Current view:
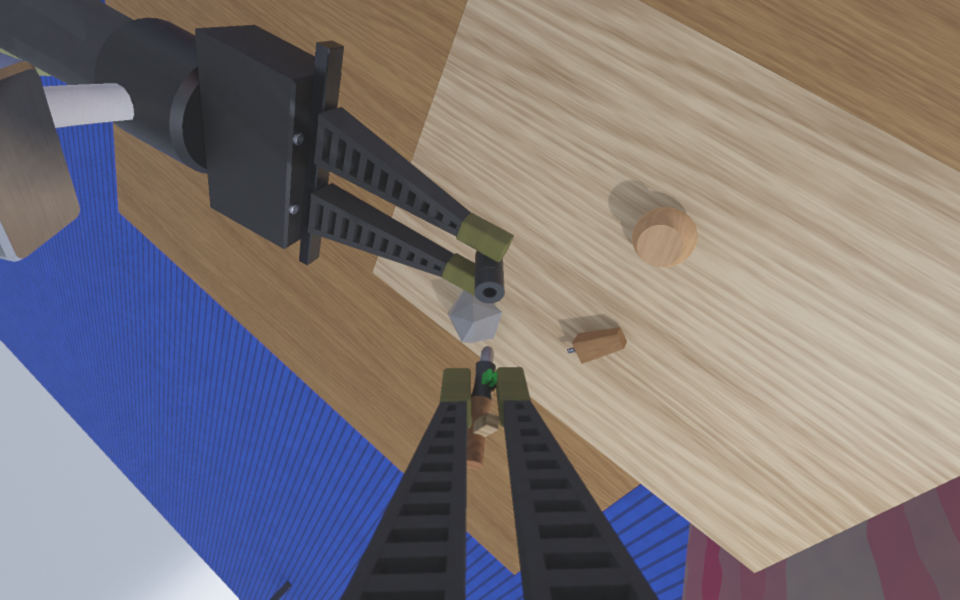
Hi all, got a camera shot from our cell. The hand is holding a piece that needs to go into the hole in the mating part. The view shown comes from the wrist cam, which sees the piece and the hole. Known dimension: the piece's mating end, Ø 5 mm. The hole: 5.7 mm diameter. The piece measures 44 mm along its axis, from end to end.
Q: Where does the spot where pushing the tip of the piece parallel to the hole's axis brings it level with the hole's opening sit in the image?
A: (487, 303)

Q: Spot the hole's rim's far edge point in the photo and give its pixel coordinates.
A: (489, 297)

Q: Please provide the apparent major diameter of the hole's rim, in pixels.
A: 14 px

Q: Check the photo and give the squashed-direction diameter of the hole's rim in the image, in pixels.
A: 10 px

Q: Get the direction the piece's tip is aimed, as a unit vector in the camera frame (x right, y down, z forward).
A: [0.13, -0.77, 0.63]

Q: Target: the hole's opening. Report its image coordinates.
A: (489, 293)

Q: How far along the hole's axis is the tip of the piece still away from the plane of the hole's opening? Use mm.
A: 23.4 mm

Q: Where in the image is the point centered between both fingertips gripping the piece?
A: (483, 380)

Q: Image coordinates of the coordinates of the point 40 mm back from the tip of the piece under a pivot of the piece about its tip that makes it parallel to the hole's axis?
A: (489, 450)

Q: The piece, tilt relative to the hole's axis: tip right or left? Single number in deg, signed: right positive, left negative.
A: 8

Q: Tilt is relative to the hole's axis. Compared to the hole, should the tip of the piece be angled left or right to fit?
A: Left.

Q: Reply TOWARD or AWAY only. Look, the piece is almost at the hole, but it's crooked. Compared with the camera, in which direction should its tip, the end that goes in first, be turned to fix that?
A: AWAY

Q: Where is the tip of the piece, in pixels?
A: (488, 348)

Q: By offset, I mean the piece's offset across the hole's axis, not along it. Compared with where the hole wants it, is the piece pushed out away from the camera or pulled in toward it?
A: Pushed out

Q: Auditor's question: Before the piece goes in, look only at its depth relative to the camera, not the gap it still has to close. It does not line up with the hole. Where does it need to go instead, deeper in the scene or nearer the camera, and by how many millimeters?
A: Nearer the camera, 6.2 mm

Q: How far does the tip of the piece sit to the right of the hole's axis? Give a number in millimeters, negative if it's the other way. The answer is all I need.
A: -0.8

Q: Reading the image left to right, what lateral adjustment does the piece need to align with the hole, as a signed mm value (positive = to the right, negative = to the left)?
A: +0.8 mm
